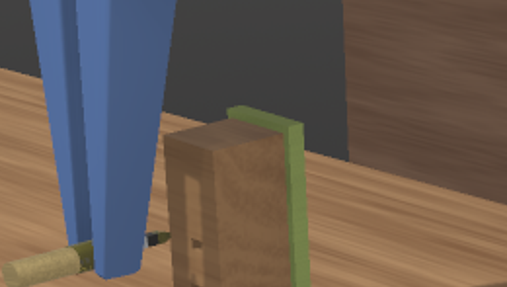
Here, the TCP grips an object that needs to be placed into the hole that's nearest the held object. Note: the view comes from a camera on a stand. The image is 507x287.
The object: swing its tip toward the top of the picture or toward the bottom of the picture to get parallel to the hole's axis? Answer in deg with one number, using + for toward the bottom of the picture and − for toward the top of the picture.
0
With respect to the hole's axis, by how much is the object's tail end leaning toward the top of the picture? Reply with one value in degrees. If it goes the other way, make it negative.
0
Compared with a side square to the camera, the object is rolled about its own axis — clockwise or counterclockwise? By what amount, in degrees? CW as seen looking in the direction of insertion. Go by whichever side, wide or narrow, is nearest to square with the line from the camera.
Hard to tell from this view: somewhere between 35° clockwise and 18° counterclockwise. I'd look again from closer, or from another side.
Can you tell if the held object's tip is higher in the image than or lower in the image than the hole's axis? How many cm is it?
0.54 cm higher
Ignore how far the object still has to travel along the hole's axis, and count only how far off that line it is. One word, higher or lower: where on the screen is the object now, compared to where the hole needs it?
higher
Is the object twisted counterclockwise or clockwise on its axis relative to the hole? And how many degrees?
Can't tell exactly from this view: probably between 0° and 53° counterclockwise. I'd look again from closer, or from another side.
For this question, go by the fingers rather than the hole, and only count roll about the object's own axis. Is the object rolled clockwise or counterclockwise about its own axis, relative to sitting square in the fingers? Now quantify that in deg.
Can't tell exactly from this view: probably between 5° counterclockwise and 58° counterclockwise. A closer look or another angle would help.
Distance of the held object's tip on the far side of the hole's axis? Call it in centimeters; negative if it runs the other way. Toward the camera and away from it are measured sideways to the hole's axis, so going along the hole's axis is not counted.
0.12
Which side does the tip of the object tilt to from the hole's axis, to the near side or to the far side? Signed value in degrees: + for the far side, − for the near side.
-2
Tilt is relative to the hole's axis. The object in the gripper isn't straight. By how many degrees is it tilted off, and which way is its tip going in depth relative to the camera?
2°, tip toward the camera
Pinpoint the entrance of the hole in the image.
[196, 245]
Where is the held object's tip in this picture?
[169, 234]
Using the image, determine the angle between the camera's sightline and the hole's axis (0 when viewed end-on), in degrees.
58
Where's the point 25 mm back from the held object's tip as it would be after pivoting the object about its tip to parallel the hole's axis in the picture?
[99, 253]
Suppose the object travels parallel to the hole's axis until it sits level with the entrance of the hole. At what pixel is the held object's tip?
[189, 228]
